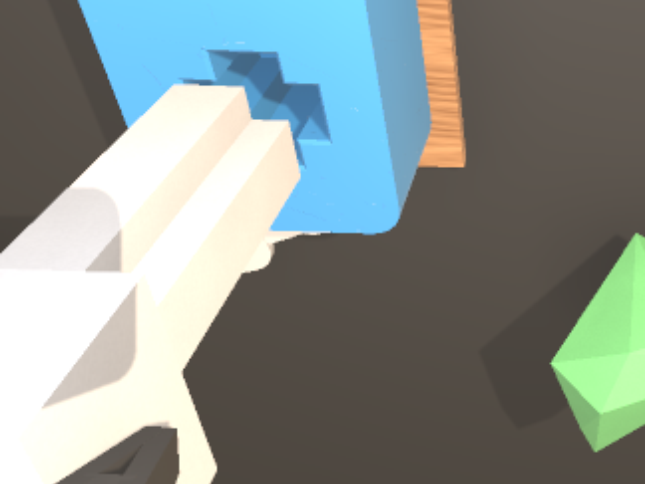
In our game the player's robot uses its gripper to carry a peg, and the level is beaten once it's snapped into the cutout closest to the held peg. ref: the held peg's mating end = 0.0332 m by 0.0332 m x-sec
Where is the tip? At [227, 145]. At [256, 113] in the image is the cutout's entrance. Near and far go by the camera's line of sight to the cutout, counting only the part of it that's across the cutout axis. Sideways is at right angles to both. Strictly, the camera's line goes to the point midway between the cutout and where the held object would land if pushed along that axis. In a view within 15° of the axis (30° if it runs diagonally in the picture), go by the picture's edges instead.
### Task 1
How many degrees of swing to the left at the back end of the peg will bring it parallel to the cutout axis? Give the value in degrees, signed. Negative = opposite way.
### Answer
-2
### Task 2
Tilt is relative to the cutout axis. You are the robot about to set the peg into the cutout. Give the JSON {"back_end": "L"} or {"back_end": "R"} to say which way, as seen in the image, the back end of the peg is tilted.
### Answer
{"back_end": "L"}
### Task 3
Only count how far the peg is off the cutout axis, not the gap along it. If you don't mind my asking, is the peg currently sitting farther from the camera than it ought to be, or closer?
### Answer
closer
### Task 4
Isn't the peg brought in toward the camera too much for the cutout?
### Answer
Yes
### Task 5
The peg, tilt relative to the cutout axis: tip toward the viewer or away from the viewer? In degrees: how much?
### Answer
Away, 3°
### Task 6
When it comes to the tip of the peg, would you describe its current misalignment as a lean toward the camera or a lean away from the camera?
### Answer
Away
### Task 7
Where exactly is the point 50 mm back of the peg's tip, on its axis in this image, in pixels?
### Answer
[123, 275]
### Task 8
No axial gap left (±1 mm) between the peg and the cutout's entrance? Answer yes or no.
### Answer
No
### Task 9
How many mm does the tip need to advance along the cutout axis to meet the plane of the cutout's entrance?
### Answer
18 mm
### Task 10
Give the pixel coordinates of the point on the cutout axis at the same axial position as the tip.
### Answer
[229, 151]
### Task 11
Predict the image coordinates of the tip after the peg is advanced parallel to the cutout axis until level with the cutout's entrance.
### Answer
[254, 106]
